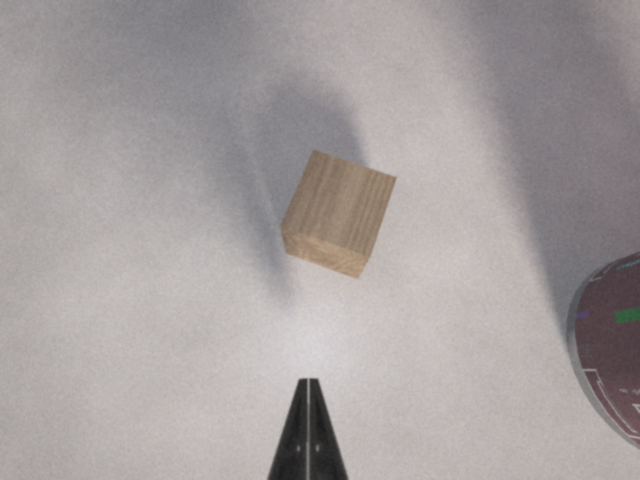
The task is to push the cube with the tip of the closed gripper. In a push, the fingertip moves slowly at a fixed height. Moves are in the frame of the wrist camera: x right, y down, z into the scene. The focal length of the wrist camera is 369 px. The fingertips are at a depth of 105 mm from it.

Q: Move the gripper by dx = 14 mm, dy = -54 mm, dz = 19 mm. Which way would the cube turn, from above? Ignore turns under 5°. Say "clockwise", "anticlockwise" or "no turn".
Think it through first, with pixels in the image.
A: The push goes from (308, 396) to (350, 211).
In the image, it goes mostly up.
The center of mass is at (336, 218). Projected to the push's height, it's at (339, 207).
The push's line passes right of the center of mass.
Pushing up, right of the center of mass, turns it counterclockwise.
Answer: anticlockwise
